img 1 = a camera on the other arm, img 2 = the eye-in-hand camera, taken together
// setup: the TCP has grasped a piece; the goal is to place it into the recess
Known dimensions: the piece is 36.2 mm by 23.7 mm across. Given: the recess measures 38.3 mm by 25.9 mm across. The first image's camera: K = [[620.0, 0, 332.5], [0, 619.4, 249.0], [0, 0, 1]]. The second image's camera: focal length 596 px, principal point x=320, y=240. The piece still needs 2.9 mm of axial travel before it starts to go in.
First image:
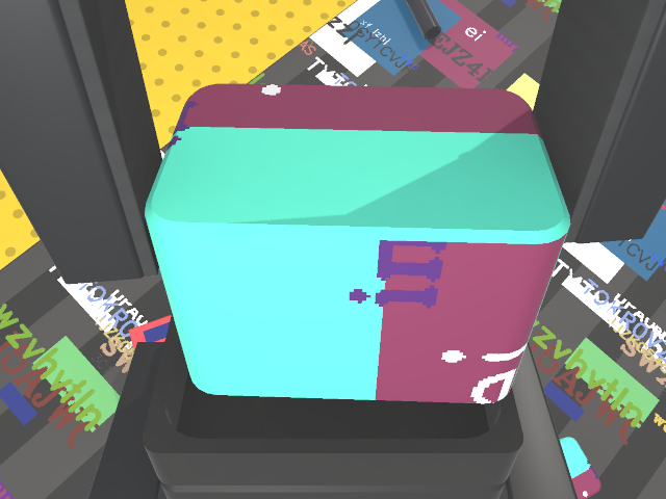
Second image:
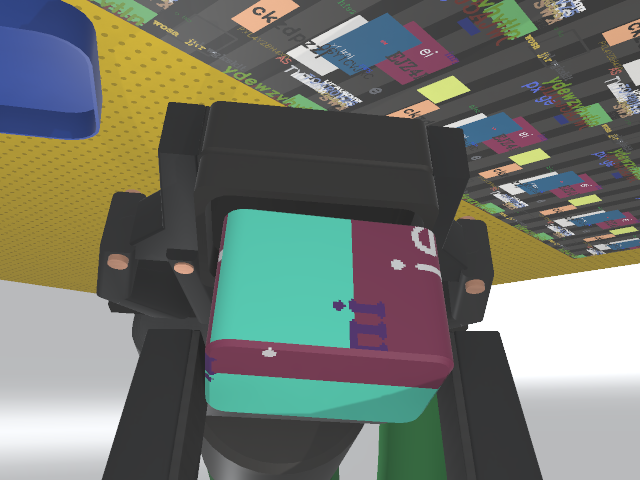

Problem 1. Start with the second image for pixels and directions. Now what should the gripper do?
Turn the piece 2° counterclockwise, as seen from its tail end. Move the piece 2.4 mm left and 1.3 mm away from the camera. Then slide it straight in.
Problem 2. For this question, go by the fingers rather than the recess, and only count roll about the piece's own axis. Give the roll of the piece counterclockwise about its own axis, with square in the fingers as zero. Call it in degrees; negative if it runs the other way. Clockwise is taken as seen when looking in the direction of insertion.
-8
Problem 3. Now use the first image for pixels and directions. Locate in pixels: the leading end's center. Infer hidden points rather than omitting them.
x=351, y=318
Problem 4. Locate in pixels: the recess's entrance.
x=332, y=342
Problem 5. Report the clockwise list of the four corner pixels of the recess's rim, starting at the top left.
x=195, y=267, x=470, y=267, x=508, y=438, x=157, y=438
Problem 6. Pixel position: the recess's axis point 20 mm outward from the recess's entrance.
x=332, y=223
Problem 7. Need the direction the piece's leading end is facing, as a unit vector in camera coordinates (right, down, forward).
[0.00, 0.71, 0.70]
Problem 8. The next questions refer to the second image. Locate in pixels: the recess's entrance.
x=311, y=249
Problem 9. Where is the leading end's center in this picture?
x=323, y=257
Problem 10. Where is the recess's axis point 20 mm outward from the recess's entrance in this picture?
x=308, y=344
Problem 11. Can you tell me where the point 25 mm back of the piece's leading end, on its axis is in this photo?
x=323, y=386
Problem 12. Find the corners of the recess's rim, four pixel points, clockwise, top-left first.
x=203, y=193, x=429, y=211, x=398, y=294, x=209, y=282
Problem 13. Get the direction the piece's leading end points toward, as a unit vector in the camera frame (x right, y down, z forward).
[0.01, -0.78, 0.63]
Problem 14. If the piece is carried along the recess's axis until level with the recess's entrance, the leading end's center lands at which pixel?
x=323, y=245
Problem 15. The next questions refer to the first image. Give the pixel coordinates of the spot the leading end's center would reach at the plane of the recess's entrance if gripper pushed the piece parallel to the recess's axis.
x=350, y=332
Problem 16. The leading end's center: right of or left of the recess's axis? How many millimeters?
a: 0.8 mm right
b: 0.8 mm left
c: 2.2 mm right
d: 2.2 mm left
c
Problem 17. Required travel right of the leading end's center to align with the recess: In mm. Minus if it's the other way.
-2.2
